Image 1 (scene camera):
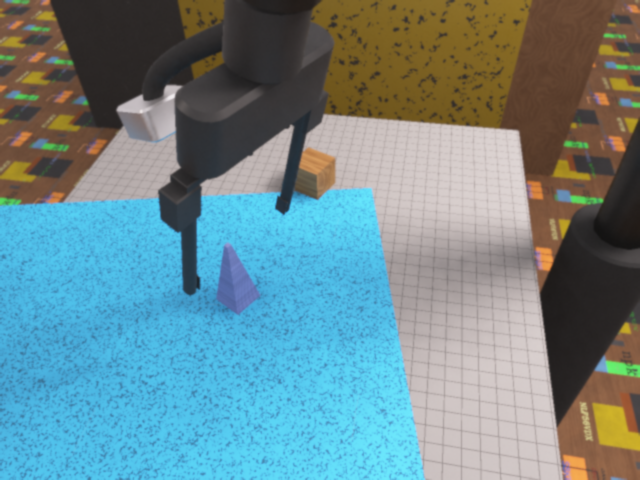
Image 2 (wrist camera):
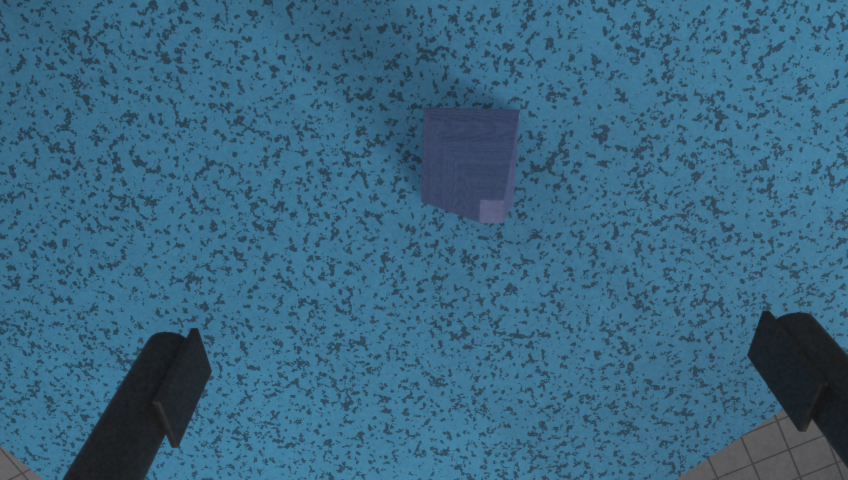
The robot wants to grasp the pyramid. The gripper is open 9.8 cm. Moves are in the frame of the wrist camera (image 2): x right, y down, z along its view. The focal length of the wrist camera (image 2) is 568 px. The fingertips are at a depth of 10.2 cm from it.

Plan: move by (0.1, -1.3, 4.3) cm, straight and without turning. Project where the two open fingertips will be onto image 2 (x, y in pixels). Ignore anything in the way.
(272, 266) and (657, 253)

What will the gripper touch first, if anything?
Nothing

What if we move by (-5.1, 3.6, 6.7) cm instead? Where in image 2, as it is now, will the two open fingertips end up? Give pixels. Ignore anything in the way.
(122, 427) and (449, 418)

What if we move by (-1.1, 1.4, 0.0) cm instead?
(146, 427) and (693, 412)
